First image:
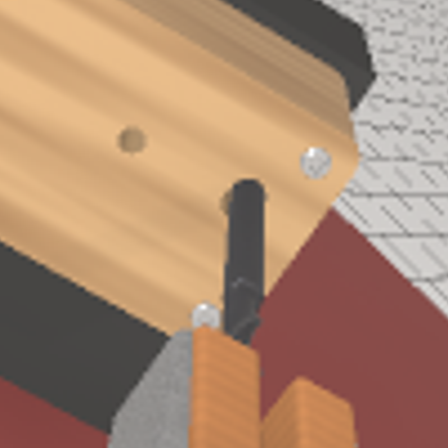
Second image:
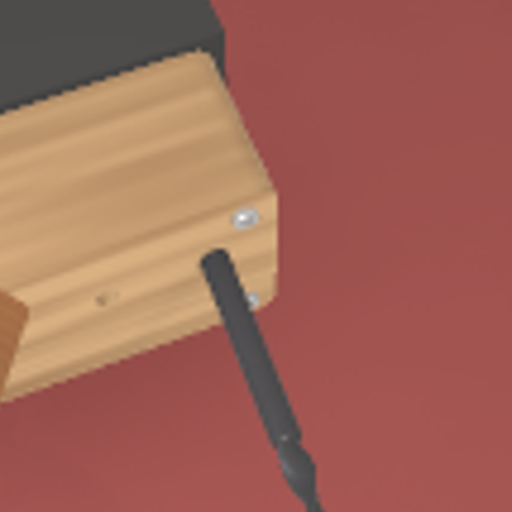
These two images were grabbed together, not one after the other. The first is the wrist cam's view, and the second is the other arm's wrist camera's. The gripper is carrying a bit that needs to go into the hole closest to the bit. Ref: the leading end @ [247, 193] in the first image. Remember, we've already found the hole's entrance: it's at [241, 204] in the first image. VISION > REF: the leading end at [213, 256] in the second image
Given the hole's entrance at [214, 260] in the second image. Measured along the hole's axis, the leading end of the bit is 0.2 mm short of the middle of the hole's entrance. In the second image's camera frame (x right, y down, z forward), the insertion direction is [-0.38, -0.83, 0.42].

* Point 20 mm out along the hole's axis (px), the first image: [242, 268]
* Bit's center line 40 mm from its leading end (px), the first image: [241, 326]
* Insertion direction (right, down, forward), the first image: [-0.01, -0.40, 0.92]
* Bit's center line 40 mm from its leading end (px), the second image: [304, 484]
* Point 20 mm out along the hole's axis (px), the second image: [262, 368]
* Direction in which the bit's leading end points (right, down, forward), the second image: [-0.35, -0.84, 0.42]
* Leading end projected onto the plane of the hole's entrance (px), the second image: [212, 254]
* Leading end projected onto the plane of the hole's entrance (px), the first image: [247, 192]
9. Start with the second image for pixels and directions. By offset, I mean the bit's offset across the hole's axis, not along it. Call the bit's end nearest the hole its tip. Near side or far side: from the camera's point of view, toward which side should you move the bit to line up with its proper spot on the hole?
Far side
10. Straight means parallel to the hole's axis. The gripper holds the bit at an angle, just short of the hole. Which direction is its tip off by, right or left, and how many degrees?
Right, 2 degrees
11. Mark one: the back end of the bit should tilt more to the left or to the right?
right
